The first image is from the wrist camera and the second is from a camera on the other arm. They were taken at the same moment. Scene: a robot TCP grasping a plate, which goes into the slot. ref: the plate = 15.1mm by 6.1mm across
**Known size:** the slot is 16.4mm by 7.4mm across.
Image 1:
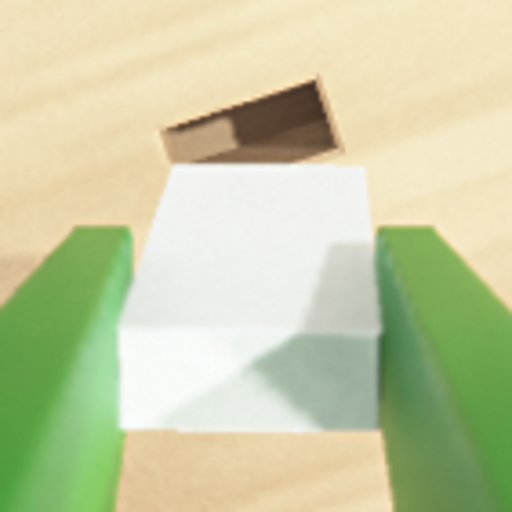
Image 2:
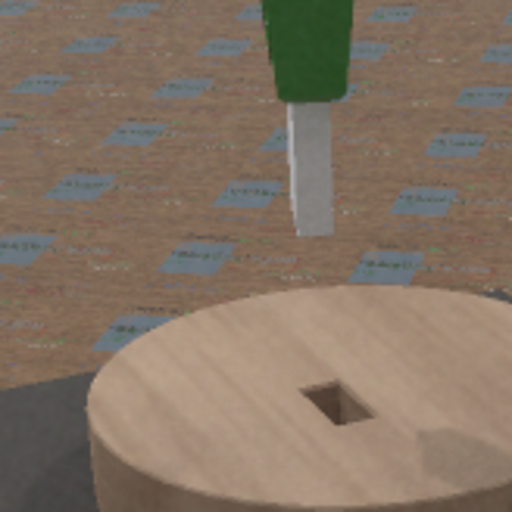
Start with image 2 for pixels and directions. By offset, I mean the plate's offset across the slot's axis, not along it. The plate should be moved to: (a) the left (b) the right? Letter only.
b

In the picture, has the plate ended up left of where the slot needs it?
Yes

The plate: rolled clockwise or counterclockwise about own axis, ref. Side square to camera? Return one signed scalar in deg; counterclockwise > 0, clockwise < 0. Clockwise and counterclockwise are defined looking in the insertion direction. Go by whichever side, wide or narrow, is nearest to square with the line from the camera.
4

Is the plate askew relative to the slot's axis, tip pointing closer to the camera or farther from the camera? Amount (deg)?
farther, 2 deg

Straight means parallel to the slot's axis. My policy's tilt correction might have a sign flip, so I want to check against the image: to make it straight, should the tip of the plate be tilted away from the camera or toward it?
The tip should be tilted toward the camera.

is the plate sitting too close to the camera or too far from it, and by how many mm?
too far from the camera, 1.5 mm

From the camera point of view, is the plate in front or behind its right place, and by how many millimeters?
Behind, 1.5 mm

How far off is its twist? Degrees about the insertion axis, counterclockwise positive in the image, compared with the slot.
-18

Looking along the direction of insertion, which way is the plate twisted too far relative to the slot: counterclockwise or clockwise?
clockwise
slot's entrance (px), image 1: (248, 141)
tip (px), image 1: (268, 202)
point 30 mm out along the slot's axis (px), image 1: (247, 226)
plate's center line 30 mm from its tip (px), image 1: (254, 332)
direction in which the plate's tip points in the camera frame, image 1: [0.04, -0.15, 0.99]
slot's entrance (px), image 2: (338, 402)
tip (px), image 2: (312, 220)
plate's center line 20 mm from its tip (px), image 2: (307, 107)
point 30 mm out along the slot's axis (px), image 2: (332, 244)
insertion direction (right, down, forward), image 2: [0.05, 0.87, 0.49]
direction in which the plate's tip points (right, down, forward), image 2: [0.04, 0.85, 0.52]
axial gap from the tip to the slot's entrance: 34.0 mm
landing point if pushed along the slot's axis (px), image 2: (319, 399)
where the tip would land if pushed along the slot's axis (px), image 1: (265, 109)
